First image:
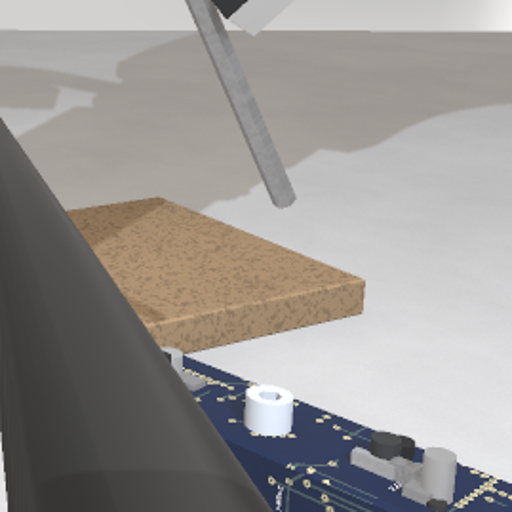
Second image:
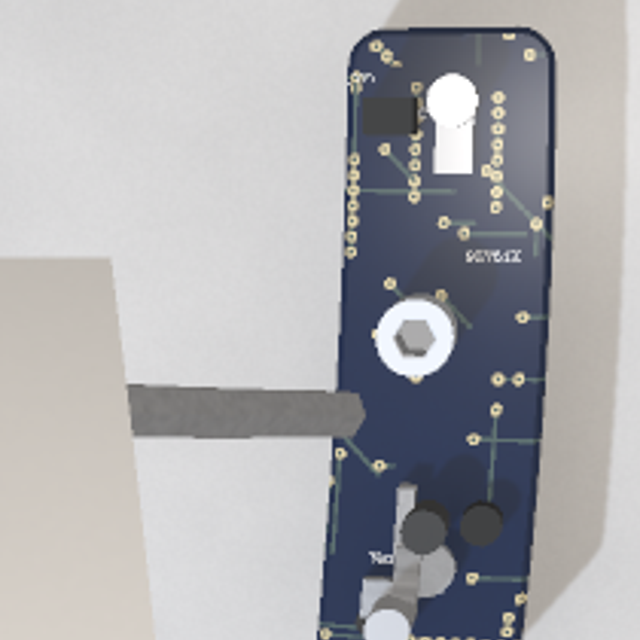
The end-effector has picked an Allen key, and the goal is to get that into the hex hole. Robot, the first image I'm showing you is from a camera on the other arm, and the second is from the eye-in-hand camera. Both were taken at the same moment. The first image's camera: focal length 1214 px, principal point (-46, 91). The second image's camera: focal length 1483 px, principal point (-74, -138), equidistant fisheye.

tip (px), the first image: (285, 202)
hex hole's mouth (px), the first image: (269, 394)
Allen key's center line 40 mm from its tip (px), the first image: (211, 28)
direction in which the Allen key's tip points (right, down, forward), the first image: [0.44, 0.81, 0.39]
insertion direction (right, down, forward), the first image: [-0.02, 0.98, 0.19]
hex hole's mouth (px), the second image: (414, 338)
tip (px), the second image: (347, 413)
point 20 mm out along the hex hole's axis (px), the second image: (395, 363)
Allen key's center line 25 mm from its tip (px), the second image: (159, 411)
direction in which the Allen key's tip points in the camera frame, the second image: [0.79, 0.27, 0.55]
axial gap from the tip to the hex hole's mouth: 41 mm
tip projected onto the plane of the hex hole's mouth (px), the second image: (397, 351)
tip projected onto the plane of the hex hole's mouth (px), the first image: (271, 400)
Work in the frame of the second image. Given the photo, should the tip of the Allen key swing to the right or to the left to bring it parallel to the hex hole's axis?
left
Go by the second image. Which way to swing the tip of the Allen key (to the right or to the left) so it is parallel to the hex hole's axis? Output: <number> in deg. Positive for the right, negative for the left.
-29
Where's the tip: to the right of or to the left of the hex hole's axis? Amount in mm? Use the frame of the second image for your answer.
left, 2 mm
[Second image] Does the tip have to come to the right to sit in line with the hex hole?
yes
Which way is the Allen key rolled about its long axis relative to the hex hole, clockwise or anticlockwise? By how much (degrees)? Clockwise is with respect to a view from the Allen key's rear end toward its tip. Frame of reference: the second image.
0 degrees
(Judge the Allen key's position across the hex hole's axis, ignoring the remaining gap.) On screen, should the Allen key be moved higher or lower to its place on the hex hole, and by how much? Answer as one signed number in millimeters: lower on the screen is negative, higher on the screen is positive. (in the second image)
+2 mm
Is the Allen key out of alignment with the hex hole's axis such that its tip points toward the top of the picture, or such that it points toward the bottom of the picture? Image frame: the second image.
down
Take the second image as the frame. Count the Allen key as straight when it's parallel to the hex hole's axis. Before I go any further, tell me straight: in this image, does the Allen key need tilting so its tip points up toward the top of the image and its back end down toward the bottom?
Yes
